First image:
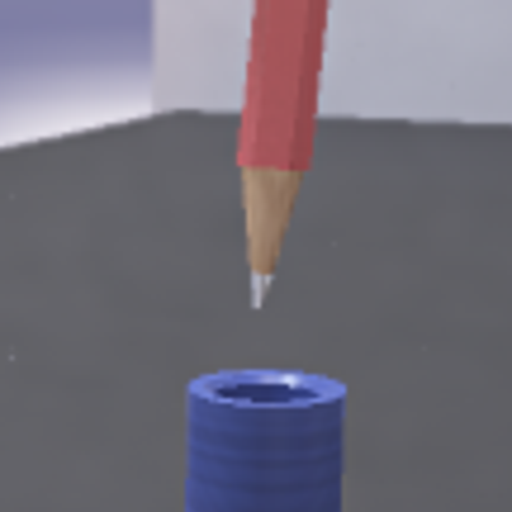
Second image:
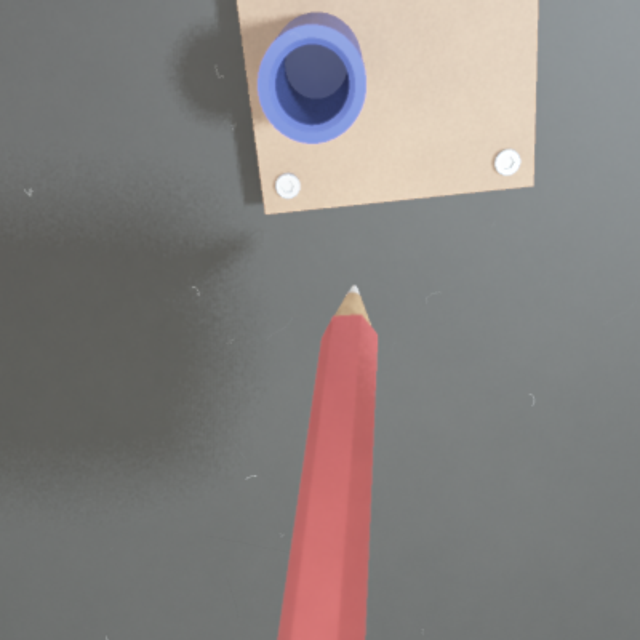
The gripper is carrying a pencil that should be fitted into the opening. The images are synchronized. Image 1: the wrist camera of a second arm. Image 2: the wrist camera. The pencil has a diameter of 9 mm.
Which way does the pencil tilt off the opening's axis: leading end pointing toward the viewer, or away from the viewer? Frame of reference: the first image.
toward
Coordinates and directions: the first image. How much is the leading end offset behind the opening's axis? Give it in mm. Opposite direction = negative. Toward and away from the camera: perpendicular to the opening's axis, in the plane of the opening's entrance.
+32.9
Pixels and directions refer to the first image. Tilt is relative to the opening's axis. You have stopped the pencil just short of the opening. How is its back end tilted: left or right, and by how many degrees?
Right, 4.4°
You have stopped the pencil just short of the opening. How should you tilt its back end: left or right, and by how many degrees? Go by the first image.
Left, 4.4°
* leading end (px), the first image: [257, 307]
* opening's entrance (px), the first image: [266, 387]
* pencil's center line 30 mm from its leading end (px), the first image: [284, 68]
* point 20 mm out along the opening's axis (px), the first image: [271, 211]
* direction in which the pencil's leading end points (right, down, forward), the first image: [-0.07, 0.98, 0.18]
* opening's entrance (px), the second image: [312, 86]
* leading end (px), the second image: [354, 287]
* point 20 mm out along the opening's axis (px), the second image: [308, 105]
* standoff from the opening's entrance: 2.6 mm
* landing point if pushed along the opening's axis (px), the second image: [354, 282]
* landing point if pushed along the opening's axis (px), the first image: [257, 327]
